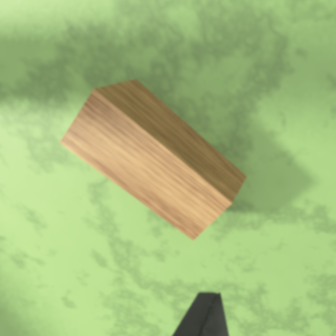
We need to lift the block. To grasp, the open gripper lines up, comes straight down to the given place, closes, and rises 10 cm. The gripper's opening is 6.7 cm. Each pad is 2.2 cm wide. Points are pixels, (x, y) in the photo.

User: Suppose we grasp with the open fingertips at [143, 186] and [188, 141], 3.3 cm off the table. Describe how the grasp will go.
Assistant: It's held firmly, and lifts cleanly.
